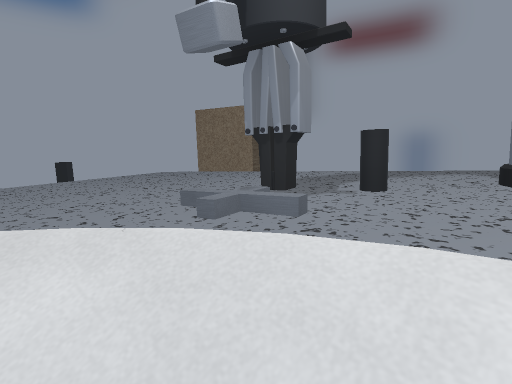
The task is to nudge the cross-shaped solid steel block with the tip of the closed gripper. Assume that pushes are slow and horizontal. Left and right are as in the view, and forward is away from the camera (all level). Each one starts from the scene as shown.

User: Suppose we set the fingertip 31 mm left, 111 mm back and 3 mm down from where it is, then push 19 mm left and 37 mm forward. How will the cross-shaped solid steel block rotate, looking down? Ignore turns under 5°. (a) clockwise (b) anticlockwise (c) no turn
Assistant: a

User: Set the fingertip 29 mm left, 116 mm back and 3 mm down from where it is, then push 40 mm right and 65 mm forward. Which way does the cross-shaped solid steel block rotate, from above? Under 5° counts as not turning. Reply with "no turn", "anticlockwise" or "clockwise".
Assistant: anticlockwise

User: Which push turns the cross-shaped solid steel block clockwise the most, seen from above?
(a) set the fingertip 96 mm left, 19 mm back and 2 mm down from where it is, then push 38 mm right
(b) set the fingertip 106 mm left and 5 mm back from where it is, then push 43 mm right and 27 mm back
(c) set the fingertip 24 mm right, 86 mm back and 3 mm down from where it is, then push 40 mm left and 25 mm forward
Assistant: (a)

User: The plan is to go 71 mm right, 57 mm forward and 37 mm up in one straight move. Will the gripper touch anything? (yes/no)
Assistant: no

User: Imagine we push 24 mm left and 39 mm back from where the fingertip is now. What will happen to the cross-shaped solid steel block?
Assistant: It slides along with almost no turn.

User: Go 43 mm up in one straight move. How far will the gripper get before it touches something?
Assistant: All the way

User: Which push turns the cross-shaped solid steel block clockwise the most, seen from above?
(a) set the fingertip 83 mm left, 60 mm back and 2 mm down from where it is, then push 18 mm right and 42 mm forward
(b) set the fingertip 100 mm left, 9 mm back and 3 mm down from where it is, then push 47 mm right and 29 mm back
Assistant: (a)

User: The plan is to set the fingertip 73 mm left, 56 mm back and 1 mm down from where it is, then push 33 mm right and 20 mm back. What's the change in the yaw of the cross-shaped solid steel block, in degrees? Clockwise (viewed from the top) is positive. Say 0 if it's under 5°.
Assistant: -28

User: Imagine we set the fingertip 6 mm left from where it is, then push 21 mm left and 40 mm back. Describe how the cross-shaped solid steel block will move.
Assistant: It slides along with almost no turn.

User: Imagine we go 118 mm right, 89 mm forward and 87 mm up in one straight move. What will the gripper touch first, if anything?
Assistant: Nothing

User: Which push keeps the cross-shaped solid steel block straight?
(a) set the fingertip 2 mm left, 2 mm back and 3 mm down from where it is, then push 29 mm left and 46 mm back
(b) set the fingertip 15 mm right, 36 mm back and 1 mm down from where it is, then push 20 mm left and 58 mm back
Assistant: (a)

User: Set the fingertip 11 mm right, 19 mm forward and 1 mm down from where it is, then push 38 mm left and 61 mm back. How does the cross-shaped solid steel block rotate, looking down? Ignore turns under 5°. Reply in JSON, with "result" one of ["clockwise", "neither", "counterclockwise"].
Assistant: {"result": "neither"}
